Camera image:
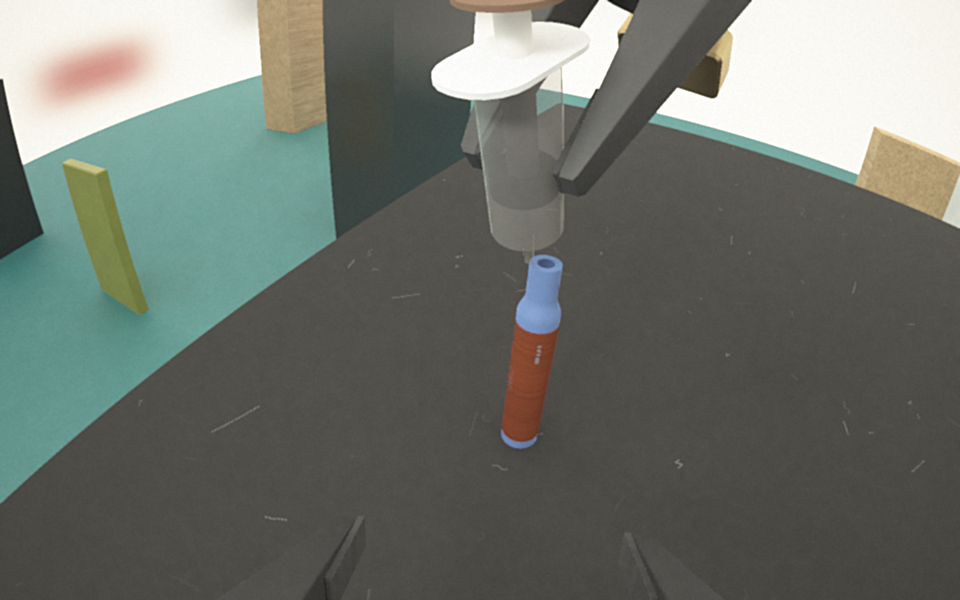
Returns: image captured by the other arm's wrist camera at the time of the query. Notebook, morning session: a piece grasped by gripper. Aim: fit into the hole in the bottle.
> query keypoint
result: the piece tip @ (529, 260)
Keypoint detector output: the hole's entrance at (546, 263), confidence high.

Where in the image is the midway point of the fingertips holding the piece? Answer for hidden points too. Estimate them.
(518, 172)
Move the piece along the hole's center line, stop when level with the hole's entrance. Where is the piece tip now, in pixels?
(527, 269)
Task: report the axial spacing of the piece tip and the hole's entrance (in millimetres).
3.2
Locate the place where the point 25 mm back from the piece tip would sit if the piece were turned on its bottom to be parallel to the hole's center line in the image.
(538, 182)
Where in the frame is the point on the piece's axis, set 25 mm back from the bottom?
(525, 194)
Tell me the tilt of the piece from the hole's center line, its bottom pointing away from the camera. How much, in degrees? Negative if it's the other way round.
16
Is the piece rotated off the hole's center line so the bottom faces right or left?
Right
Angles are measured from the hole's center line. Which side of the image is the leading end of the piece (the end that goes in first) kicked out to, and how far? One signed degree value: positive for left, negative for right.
-7°
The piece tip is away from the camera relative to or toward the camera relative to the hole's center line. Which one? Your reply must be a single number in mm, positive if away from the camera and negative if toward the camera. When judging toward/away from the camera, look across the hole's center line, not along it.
-5.1
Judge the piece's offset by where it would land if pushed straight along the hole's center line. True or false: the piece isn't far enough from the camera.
True
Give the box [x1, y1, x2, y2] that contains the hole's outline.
[537, 258, 555, 268]
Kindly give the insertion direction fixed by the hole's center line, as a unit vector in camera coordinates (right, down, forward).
[-0.05, 0.81, 0.58]
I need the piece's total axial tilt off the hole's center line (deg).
18
